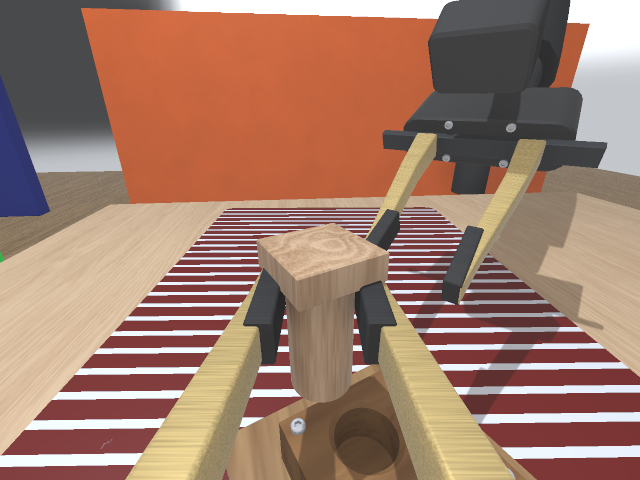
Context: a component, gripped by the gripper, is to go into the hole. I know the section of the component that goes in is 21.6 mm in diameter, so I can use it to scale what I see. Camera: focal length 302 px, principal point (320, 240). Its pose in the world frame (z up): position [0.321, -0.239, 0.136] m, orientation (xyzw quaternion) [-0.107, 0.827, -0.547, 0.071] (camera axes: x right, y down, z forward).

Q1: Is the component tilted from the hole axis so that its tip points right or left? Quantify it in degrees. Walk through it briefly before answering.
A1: Tip at (321, 379)
50 mm back along its center line: (319, 254)
If it were straight, that would be at (321, 255)
The difference has a component of 2.3 px left
At about 3.37 px/mm, that's 2.3 / 3.37 = 0.7 mm
Its upper end leans asin(0.7 / 50) = 1° that way, so its tip points right
=> Right, 1°
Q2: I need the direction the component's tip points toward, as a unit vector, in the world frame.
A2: [-0.01, 0.00, -1.00]
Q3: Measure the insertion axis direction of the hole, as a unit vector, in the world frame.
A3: [0.00, 0.00, -1.00]
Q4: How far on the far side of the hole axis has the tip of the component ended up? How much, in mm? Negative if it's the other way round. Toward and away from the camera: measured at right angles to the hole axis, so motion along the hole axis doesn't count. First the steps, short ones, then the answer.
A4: Tip at (321, 379), hole at (366, 433)
Gap along the axis ≈ 20.7 mm
Pushed straight in, it lands at (321, 419)
Its miss has a component of 9.0 px to the far side
Scale that way ≈ 2.52 px/mm
Offset = 9.0 / 2.52 = 3.6 mm
=> 3.6
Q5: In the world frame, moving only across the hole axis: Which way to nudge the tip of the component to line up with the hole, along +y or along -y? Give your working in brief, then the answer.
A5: Move right ≈ 17.3 mm, along [-0.99, -0.14, 0.00]
Move to the far side ≈ -3.6 mm, along [0.14, -0.99, 0.00]
y: 17.3 × -0.14 + -3.6 × -0.99 = 1.1 mm
=> +y
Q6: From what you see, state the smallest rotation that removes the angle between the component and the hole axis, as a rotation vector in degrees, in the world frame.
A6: [0, -1, 0]
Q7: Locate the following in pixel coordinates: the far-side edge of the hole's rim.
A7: (365, 404)
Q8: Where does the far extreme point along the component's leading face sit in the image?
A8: (323, 361)
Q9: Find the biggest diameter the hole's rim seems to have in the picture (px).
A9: 70 px
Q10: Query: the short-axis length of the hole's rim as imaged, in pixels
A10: 60 px
